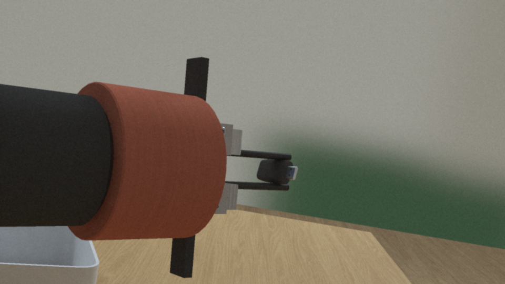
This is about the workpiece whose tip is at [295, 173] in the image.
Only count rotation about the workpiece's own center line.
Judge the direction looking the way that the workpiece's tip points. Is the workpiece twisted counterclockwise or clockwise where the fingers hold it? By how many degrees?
counterclockwise, 16°
